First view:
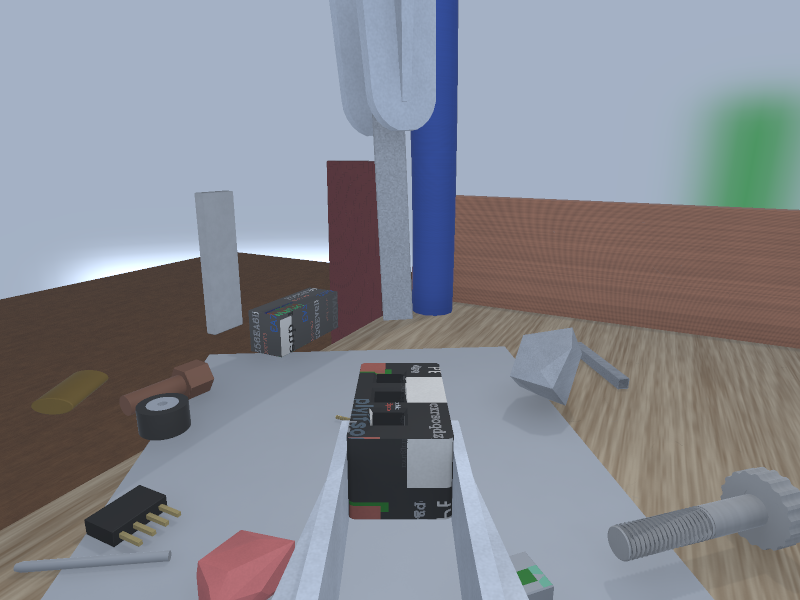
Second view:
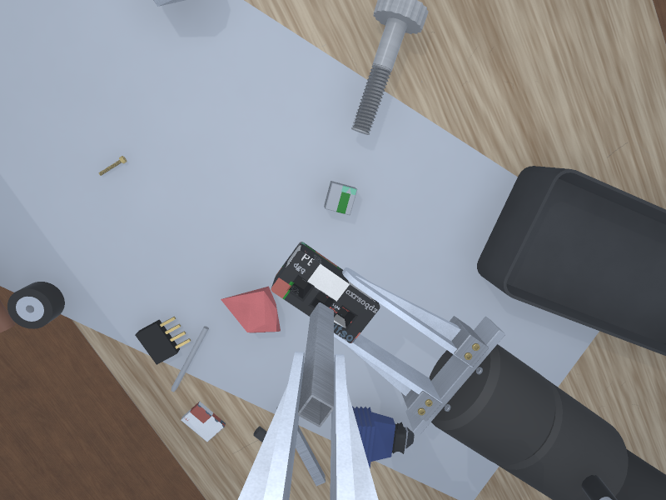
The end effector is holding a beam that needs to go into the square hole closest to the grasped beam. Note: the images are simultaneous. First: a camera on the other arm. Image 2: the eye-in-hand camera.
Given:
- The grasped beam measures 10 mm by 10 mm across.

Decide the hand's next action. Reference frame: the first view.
Swing the beam's rear end 3° to the right, pivoting on its leading end. Roll it 3° clockwise, as seen from its rear end. Move the beam 3.0 mm to the left and 3.0 mm nearer to the camera. Then push it straight in.

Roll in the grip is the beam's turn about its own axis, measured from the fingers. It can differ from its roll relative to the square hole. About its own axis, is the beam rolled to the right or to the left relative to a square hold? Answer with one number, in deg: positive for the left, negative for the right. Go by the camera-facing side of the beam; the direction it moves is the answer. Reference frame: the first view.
29

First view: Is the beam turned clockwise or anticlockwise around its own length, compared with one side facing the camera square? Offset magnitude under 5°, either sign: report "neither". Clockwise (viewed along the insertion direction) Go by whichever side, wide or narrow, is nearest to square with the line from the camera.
neither
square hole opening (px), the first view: [389, 394]
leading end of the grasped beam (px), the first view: [397, 315]
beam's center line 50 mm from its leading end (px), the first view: [390, 167]
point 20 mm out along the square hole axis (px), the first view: [388, 340]
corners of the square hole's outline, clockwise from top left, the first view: [374, 388], [403, 388], [404, 400], [373, 400]
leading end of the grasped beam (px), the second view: [321, 313]
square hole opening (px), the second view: [322, 303]
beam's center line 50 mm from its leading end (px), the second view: [319, 357]
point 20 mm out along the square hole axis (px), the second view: [323, 315]
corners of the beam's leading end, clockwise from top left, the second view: [319, 301], [334, 310], [324, 324], [309, 315]
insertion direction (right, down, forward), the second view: [-0.03, -0.22, 0.98]
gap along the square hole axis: 27.9 mm
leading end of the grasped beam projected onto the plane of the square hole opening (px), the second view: [321, 297]
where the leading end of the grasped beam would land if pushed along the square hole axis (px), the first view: [397, 391]

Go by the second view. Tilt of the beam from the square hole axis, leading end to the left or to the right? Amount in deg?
right, 2°

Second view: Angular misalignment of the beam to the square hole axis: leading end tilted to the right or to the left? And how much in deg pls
right, 2°
